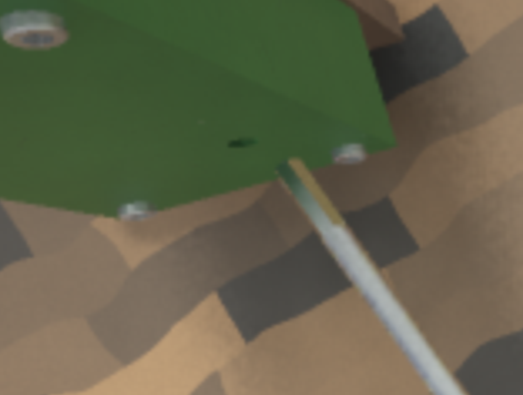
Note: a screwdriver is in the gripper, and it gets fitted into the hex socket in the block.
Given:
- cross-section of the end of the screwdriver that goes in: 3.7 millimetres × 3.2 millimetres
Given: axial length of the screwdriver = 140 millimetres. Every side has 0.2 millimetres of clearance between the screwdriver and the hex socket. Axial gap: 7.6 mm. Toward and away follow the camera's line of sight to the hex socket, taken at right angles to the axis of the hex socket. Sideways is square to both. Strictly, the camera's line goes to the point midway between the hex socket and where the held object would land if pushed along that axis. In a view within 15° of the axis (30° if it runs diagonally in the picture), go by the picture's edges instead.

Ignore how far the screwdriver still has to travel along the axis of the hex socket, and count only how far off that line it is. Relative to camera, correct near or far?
Far
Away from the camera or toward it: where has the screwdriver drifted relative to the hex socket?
Toward it
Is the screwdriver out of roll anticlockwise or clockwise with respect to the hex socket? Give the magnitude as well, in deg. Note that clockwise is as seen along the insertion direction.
Hard to tell from this view: somewhere between 8° clockwise and 40° anticlockwise. I'd look again from closer, or from another side.
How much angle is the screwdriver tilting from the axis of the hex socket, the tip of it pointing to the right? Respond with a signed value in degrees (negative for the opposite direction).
-17
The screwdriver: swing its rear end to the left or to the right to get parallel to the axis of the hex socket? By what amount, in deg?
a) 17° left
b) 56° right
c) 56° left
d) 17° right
a
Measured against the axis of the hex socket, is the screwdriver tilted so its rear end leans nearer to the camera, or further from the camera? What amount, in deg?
12° nearer
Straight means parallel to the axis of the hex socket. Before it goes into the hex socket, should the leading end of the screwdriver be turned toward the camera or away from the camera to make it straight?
toward
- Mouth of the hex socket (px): (243, 142)
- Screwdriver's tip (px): (286, 166)
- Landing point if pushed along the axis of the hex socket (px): (266, 103)
